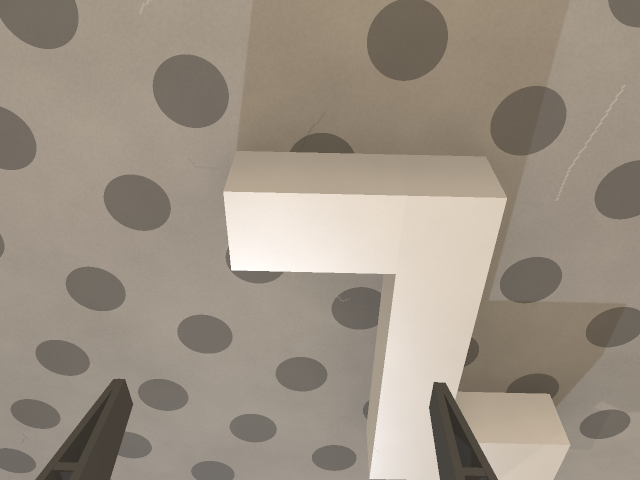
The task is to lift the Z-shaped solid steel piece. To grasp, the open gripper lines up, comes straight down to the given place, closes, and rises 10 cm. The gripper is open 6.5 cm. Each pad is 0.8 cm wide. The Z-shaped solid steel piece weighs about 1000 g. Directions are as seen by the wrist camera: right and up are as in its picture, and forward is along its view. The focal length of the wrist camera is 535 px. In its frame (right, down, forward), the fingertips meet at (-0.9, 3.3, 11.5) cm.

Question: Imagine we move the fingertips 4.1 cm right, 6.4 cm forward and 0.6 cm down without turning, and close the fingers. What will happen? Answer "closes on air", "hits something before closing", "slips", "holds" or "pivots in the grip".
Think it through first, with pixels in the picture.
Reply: Open fingertips: (319, 354) and (513, 356)
Their height above the table: 1.5 cm
Way in: clear.
The fingers overlap it by 0.8 cm from their tips.
Width at the pads: 2.5 cm
Once gripped, the pads press on it head-on.
Weight: about 1000 g
Center of mass: (418, 342), 0.2 cm horizontally from the middle of where it's gripped
The pads can hold that.
Answer: holds

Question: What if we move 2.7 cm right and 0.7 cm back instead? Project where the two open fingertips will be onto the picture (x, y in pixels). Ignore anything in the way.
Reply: (249, 401) and (571, 405)

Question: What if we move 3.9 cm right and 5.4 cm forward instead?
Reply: (312, 343) and (518, 345)
